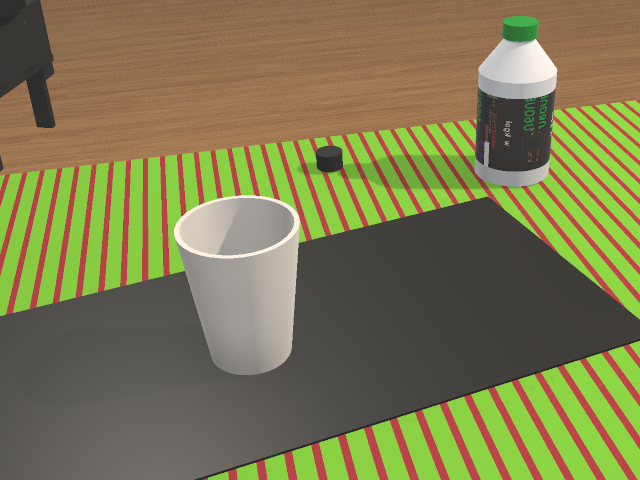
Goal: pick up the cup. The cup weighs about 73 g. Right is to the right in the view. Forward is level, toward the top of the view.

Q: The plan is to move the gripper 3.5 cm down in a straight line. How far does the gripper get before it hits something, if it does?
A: All the way
